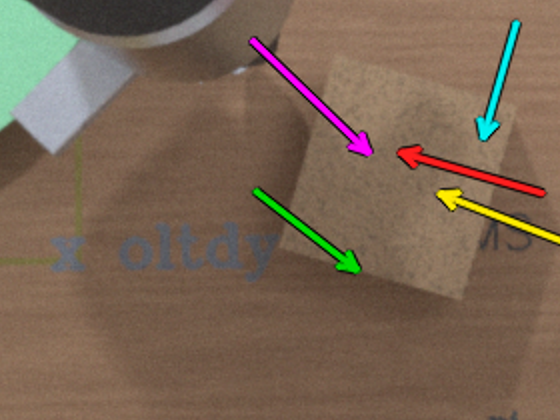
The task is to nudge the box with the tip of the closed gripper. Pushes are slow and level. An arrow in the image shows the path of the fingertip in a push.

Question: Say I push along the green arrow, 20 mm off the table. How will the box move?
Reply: It slides, and turns counterclockwise by about 40° (seen from above).
